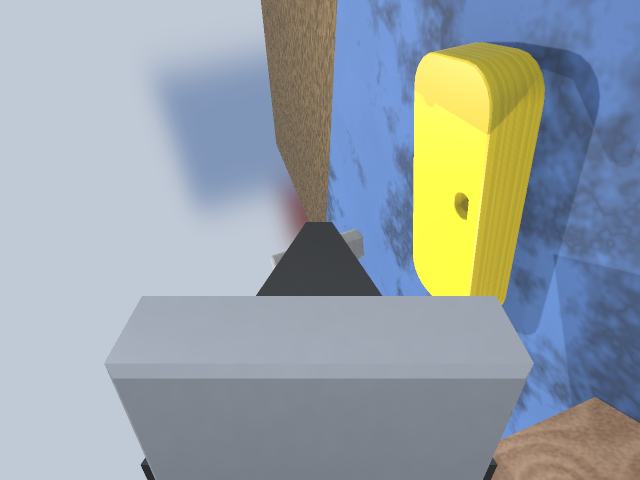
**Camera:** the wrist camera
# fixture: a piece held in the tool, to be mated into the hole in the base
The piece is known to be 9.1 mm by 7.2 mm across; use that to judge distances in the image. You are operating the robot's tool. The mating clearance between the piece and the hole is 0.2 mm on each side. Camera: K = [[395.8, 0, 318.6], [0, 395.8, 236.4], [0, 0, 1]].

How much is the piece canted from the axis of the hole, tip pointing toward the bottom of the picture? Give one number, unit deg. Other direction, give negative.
-0.7
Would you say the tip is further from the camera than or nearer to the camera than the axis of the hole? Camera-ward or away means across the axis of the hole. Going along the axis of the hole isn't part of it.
Nearer
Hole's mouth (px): (462, 206)
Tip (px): (360, 242)
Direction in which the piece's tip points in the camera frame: [0.93, -0.29, 0.23]
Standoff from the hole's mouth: 37.8 mm
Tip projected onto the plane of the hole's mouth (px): (466, 209)
